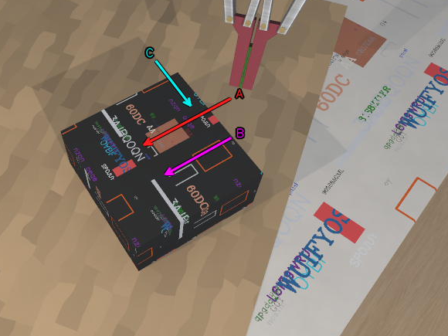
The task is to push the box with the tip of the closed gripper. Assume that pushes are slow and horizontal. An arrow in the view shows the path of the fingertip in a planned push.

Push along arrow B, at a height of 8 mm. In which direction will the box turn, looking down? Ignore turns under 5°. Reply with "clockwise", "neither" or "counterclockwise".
neither

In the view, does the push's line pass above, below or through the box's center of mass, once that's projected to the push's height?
Through it

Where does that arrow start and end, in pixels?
From (230, 138) to (165, 174)
